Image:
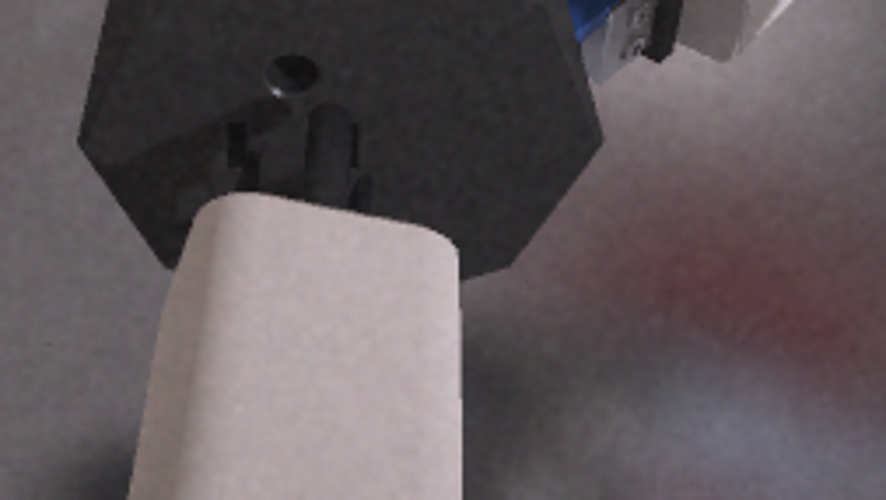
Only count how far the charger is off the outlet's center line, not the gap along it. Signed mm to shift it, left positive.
3 mm
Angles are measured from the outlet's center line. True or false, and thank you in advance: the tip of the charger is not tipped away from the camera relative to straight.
True
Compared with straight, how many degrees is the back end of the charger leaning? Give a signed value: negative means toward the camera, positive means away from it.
+3.9°
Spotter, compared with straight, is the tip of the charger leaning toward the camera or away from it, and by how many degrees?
Toward the camera, 3.9°
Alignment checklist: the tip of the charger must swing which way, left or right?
left
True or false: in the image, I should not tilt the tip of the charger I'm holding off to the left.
False
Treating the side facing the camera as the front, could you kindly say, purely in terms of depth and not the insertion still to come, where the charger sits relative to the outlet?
Behind it
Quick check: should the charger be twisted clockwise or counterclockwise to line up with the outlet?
counterclockwise
